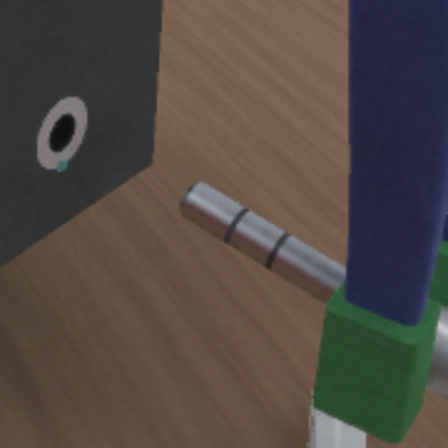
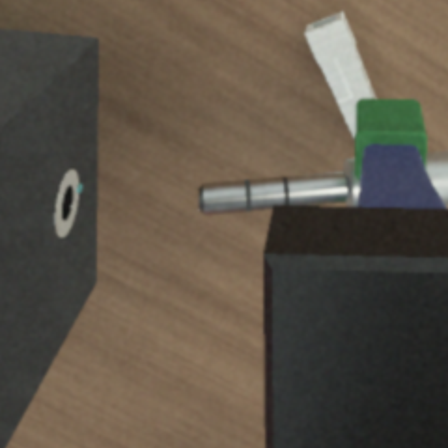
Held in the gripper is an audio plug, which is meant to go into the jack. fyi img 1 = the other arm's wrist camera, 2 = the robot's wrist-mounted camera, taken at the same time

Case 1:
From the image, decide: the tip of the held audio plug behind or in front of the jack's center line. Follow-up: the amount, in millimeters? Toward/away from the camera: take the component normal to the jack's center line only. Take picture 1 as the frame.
Behind, 3.0 mm
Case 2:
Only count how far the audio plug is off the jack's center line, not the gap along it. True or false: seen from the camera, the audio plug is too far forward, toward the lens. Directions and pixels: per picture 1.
False
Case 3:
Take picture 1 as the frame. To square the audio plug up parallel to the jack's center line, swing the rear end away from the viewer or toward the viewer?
Toward
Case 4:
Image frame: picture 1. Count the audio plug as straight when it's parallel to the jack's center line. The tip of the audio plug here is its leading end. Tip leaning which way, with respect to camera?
Toward the camera.
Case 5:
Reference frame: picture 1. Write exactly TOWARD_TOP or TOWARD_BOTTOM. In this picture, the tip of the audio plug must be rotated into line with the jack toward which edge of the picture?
TOWARD_BOTTOM
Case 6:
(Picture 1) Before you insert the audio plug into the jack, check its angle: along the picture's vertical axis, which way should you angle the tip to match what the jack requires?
Down
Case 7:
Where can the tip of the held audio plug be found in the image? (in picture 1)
(187, 196)
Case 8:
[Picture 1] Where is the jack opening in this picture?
(62, 133)
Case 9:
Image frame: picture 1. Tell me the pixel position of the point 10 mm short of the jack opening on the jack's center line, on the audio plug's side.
(108, 153)
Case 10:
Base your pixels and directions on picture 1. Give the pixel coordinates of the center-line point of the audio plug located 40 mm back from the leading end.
(412, 332)
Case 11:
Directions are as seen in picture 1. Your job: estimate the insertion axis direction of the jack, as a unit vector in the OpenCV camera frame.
[-0.81, -0.29, 0.51]
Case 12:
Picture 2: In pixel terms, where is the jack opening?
(67, 203)
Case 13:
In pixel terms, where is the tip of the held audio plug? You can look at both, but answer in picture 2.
(198, 200)
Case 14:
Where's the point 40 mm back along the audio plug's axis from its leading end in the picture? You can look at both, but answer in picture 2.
(395, 182)
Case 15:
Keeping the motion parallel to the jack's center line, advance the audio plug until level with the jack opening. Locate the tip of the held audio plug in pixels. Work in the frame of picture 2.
(72, 188)
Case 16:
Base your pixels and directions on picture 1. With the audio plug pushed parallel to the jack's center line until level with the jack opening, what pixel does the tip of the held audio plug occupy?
(68, 142)
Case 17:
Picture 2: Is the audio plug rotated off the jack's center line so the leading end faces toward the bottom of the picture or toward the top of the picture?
Down
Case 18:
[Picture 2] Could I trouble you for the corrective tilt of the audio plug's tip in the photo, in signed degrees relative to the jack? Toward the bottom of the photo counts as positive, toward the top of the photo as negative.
-10°
